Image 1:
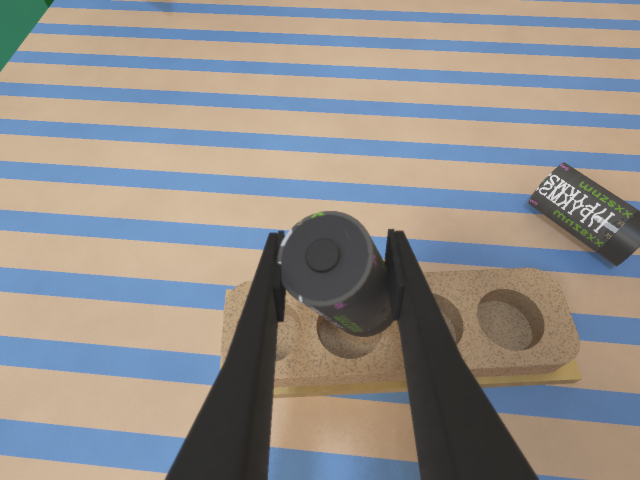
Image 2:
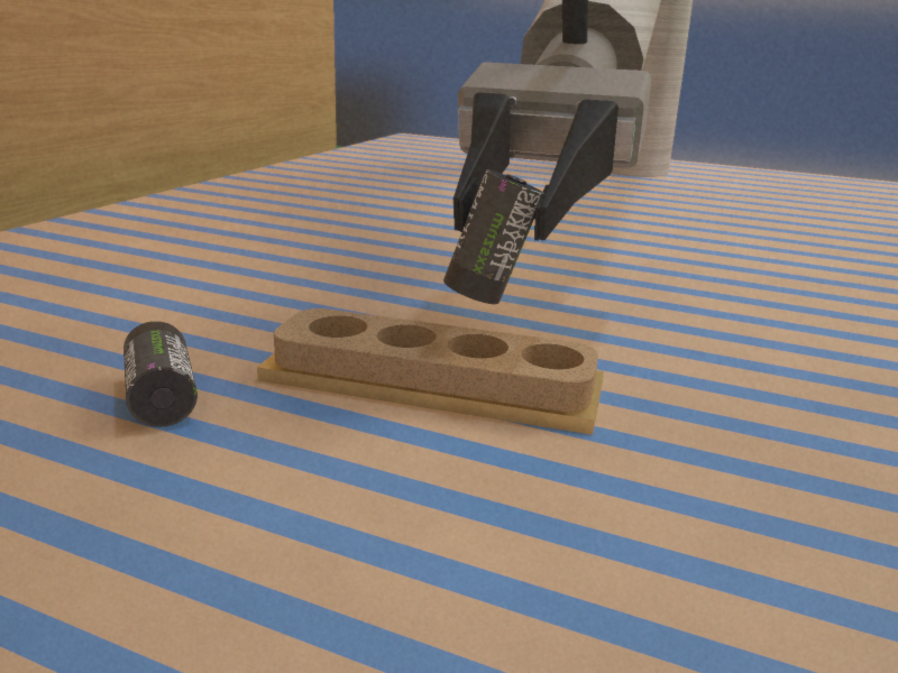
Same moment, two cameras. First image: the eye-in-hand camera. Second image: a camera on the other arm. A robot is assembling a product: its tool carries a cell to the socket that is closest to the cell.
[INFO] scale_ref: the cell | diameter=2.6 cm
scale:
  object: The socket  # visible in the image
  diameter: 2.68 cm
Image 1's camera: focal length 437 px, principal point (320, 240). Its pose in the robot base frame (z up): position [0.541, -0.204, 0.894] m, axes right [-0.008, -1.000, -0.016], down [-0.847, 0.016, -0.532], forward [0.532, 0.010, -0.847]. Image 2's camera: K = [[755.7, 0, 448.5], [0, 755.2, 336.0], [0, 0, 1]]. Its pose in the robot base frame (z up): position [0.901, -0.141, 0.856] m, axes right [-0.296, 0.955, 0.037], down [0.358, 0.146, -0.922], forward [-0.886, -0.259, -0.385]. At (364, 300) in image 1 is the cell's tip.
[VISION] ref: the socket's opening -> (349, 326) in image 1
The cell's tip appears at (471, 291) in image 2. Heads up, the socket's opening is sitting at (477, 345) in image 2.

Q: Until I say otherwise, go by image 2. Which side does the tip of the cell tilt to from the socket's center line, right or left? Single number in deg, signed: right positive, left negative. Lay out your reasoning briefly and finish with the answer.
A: Tip at (471, 291)
50 mm back along its center line: (515, 181)
If it were straight, that would be at (477, 174)
The difference has a component of 39.3 px right
At about 2.47 px/mm, that's 39.3 / 2.47 = 15.9 mm
Its back end leans asin(15.9 / 50) = 19° that way, so its tip points left
Answer: -19
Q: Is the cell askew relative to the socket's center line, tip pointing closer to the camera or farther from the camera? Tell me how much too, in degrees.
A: 6 degrees closer
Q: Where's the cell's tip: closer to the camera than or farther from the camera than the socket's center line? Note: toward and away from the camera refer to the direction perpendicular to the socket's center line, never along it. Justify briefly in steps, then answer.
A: Image 2: tip at (471, 291), socket at (477, 345)
Image 1: tip at (364, 300), socket at (349, 326)
Let g be the gap along the axis, d the offset away from image 2's camera, and s the offset to the right in image 2
s ≈ -4.2 mm
In image 2 it looks 22.8 mm out along the axis: 0.92 g + 0.39 d = 22.8
In image 1 it looks 9.6 mm out along the axis: 0.36 g - 0.86 d - 0.36 s = 9.6
Solving: g = 24.4 mm, d = 0.8 mm
Answer: Farther
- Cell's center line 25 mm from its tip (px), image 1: (347, 282)
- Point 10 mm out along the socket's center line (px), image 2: (479, 324)
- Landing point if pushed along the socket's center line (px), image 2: (468, 344)
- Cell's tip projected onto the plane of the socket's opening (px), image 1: (359, 325)
